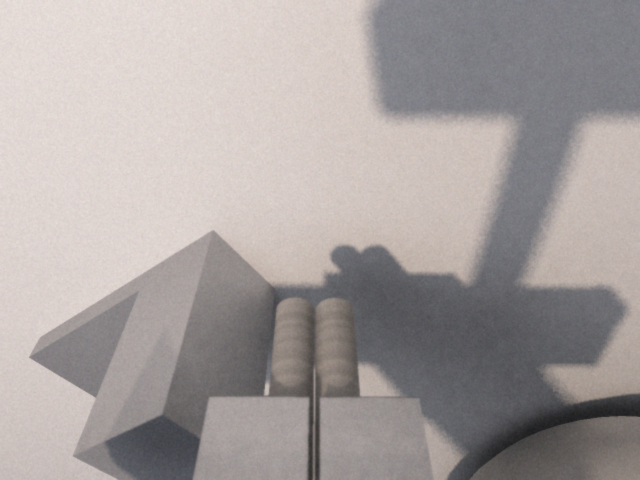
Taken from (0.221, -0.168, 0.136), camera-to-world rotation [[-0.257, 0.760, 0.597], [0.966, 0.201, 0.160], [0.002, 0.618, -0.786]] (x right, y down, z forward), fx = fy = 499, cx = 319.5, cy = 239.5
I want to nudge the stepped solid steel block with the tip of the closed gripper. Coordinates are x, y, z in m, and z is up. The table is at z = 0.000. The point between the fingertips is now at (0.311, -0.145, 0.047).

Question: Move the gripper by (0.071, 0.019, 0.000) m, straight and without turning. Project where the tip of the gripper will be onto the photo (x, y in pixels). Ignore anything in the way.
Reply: (316, 460)

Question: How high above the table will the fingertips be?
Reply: 0.047 m

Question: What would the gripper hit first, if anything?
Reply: Nothing

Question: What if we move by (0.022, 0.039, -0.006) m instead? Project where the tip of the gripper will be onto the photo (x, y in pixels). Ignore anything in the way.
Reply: (420, 368)

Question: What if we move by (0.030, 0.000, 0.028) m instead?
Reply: (284, 475)

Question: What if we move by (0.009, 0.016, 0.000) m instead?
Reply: (362, 344)

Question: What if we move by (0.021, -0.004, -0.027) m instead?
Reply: (286, 290)

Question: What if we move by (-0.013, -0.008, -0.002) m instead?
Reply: (296, 262)

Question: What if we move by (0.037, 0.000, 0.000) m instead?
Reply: (283, 394)

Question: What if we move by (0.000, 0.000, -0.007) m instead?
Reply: (315, 292)
